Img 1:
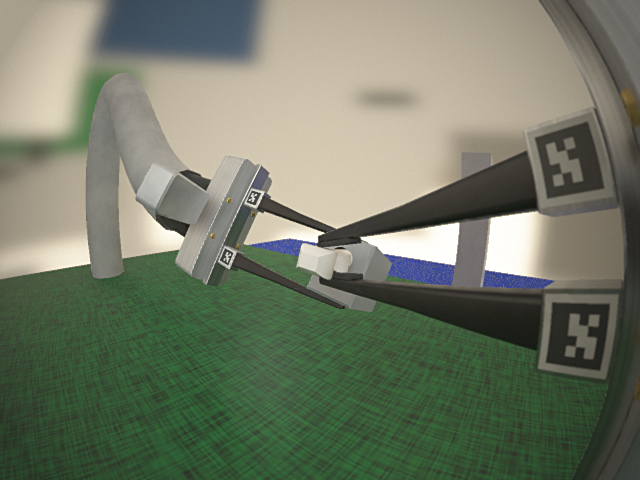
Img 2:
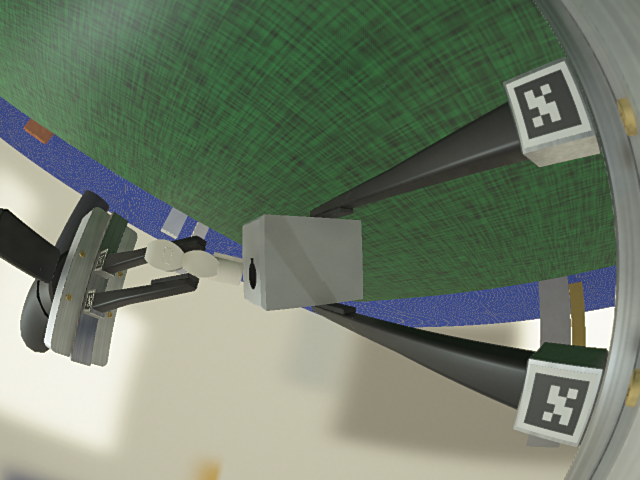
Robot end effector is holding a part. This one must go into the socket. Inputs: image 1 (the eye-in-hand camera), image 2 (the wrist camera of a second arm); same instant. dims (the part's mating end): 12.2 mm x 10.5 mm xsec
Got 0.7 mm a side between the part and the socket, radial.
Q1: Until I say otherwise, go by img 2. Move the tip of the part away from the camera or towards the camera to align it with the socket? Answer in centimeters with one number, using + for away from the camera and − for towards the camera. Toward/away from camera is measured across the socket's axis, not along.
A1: -0.5
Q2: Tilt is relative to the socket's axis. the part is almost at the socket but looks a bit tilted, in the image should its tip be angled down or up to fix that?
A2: its tip should be angled up.
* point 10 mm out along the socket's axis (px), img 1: (332, 252)
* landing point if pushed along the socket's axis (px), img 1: (346, 260)
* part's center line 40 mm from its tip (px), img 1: (311, 261)
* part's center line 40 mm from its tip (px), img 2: (153, 253)
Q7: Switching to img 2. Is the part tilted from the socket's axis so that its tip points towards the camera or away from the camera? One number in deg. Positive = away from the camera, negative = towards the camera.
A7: -5
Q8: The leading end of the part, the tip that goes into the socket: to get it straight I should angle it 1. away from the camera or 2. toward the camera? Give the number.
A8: 1
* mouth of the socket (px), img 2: (252, 275)
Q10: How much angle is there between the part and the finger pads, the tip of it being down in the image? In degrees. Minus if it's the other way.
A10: 0
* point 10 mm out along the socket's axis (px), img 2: (230, 276)
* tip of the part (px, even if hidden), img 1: (343, 258)
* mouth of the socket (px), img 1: (339, 256)
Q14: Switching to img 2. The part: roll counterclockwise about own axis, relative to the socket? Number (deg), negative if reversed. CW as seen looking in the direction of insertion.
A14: 5
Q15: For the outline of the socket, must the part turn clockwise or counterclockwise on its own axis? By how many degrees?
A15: clockwise, 5 degrees
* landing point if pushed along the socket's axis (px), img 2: (249, 274)
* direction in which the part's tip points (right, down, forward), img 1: [0.42, 0.04, 0.90]
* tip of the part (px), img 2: (240, 274)
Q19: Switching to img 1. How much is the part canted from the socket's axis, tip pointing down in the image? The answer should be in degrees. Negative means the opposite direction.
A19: -15
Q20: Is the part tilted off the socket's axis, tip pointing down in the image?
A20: no
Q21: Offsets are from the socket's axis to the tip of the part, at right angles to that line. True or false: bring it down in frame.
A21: False
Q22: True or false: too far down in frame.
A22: True
